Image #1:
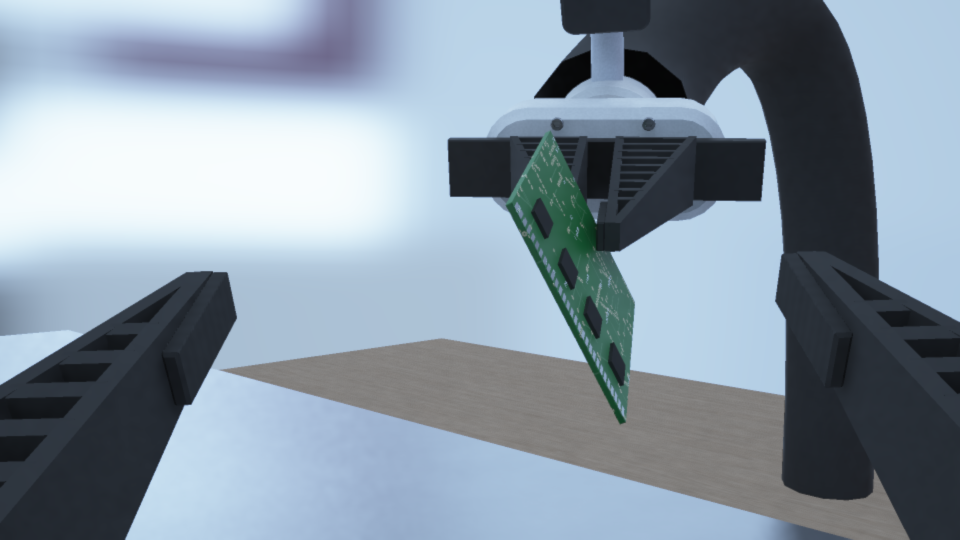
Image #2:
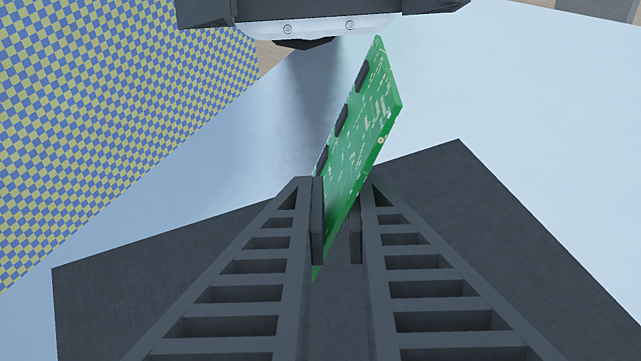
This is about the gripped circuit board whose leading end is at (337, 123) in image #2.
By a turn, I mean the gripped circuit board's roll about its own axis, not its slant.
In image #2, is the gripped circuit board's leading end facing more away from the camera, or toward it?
away
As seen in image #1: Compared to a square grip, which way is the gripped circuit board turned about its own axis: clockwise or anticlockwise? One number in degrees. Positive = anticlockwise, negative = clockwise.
26
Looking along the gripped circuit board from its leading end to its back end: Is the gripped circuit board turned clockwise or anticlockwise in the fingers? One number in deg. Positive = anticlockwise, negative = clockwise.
26
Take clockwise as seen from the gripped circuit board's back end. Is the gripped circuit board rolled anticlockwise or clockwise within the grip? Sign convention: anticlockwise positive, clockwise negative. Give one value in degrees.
-26
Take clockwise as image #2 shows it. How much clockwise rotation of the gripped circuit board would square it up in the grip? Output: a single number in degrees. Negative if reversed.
-26
